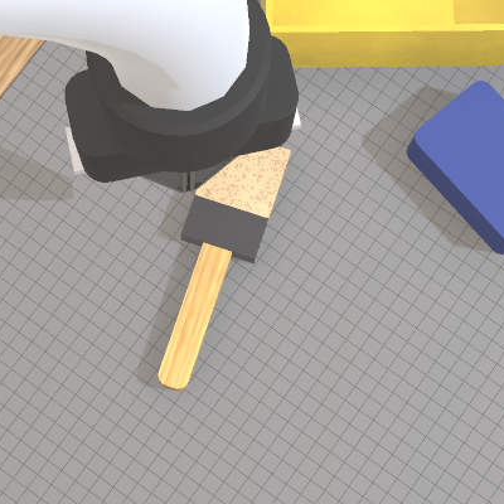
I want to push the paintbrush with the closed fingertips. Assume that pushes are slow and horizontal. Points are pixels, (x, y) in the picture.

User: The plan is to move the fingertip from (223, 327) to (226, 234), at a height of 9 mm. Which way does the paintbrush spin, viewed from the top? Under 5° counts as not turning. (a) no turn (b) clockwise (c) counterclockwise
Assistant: a
